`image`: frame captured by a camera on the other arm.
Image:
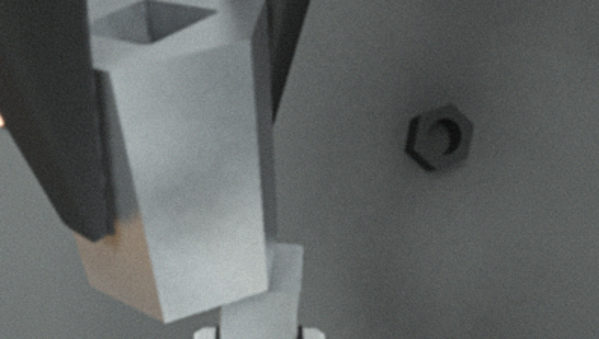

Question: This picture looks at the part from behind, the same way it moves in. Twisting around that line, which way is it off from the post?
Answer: Clockwise.
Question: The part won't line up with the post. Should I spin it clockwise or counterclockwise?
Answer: Spin it 32° counterclockwise.
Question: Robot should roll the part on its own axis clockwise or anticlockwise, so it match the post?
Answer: anticlockwise
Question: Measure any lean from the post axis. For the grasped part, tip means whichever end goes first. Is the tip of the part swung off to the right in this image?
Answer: Yes.
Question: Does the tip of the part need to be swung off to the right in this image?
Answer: No.
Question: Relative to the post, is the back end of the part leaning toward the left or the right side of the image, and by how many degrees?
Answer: Toward the left side, 5 degrees
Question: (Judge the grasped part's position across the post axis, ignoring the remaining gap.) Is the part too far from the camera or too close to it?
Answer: Too far from the camera, by 0.8 mm.
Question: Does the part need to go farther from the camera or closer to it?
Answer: Closer to the camera, by 0.8 mm.
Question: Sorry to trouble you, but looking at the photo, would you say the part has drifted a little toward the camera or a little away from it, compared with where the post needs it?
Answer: away
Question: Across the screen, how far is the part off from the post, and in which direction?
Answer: 11.8 mm to the left
